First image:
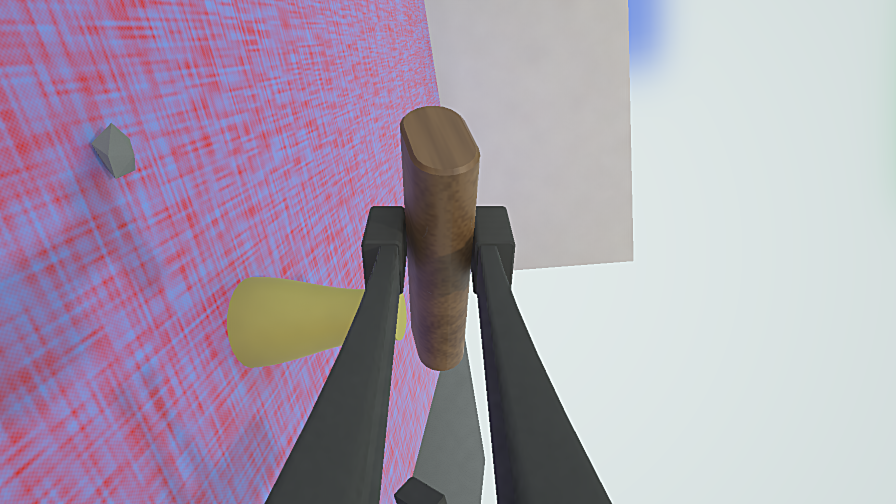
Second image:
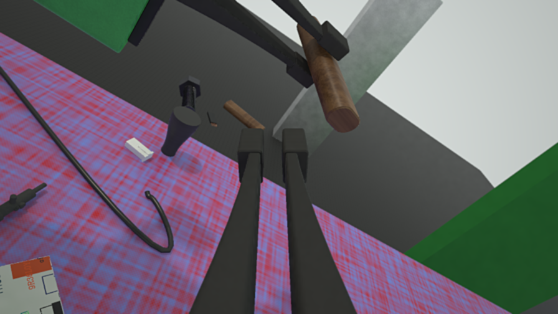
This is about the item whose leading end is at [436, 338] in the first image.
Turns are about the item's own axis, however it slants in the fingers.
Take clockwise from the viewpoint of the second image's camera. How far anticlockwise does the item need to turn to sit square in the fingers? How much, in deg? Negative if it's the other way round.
14
